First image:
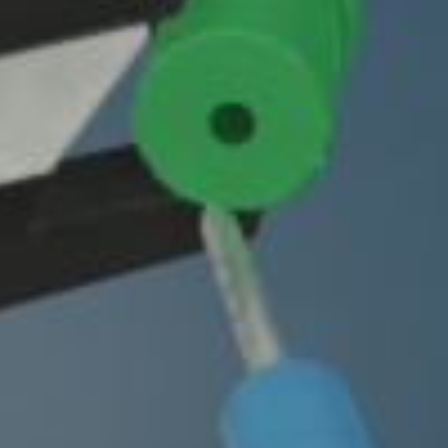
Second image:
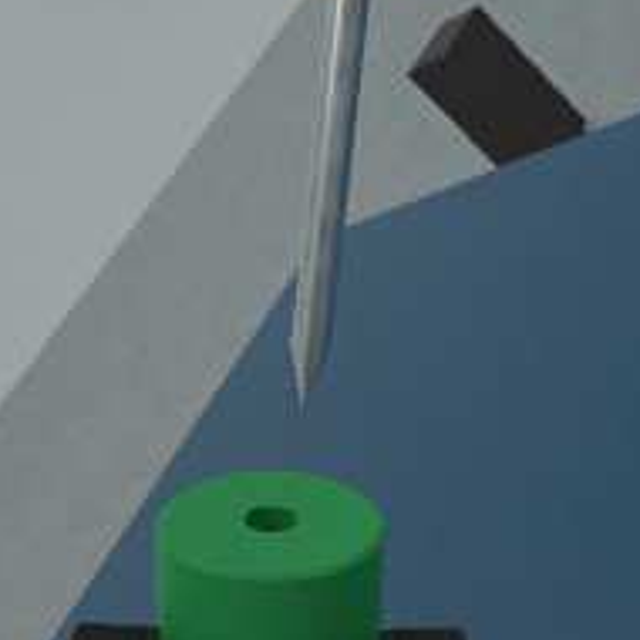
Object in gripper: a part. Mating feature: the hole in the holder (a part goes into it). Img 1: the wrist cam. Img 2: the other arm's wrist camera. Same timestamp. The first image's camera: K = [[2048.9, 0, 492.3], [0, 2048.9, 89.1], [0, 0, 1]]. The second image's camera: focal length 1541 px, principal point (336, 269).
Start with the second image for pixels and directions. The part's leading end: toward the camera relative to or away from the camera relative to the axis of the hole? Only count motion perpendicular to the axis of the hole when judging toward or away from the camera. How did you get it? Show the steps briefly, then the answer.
The second image: tip at (305, 405), hole at (271, 518)
The first image: tip at (209, 203), hole at (232, 124)
Let g be the gap along the axis, d the offset away from the second image's camera, and s the offset to the right in the second image
s ≈ 2.4 mm
In the second image it looks 8.3 mm out along the axis: 0.89 g + 0.46 d - 0.01 s = 8.3
In the first image it looks -0.4 mm across the axis (right is positive): 0.88 d + 0.47 s = -0.4
Solving: g = 10.3 mm, d = -1.7 mm
Final answer: Toward

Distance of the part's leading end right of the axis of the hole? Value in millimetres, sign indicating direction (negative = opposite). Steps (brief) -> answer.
Tip at (305, 405), hole at (271, 518)
Gap along the axis ≈ 10.2 mm
Pushed straight in, it lands at (302, 529)
Its miss has a component of 31.3 px right
Scale that way ≈ 13.15 px/mm
Offset = 31.3 / 13.15 = 2.4 mm
Final answer: 2.4

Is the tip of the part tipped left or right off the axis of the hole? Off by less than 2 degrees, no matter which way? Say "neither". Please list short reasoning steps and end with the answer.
Tip at (305, 405)
20 mm back along its center line: (334, 133)
If it were straight, that would be at (310, 139)
The difference has a component of 25.2 px right
At about 14.1 px/mm, that's 25.2 / 14.1 = 1.8 mm
Its tail end leans asin(1.8 / 20) = 5° that way, so its tip points left
Final answer: Left

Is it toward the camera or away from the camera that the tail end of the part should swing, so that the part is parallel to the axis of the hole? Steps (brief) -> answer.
If it were straight, the part would be seen about 67° from end-on
It's seen about 81° from end-on
Its tail end leans 81 - 67 = 14° away from the camera, so its tip points toward the camera
Final answer: Toward
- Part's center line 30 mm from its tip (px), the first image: (278, 391)
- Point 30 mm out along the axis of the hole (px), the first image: (196, 286)
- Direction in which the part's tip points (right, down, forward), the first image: [-0.28, -0.40, 0.87]
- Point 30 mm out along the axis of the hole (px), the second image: (276, 136)
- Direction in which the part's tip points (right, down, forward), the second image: [-0.11, 0.99, 0.08]
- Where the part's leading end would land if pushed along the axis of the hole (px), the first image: (221, 152)

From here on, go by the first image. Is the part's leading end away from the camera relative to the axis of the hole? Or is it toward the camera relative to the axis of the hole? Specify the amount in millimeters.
Away, 2.9 mm
